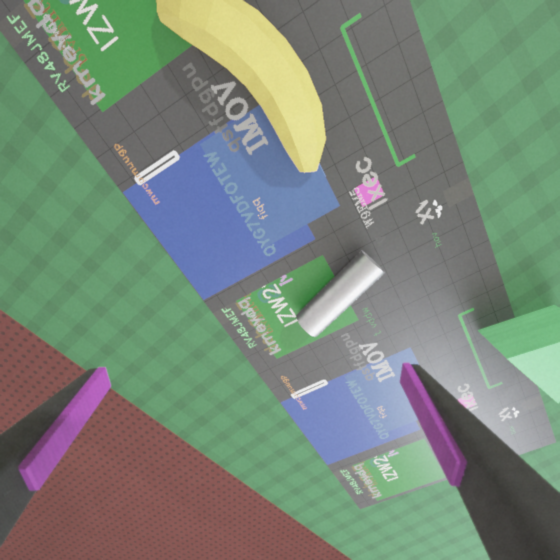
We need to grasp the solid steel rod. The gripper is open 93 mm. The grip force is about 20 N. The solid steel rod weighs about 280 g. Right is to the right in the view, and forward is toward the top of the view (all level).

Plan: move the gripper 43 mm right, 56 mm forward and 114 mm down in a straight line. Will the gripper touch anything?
No.
